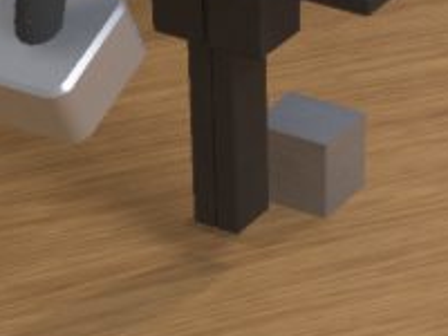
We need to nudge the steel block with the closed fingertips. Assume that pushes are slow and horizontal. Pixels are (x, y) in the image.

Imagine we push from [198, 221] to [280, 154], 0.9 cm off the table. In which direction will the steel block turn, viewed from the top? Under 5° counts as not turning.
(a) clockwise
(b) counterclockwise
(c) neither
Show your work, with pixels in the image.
In the image, it goes mostly right.
The center of mass is at [308, 154]. Projected to the push's height, it's at [308, 169].
The push's line passes above the center of mass.
Pushing right, above the center of mass, turns it clockwise.
Answer: a
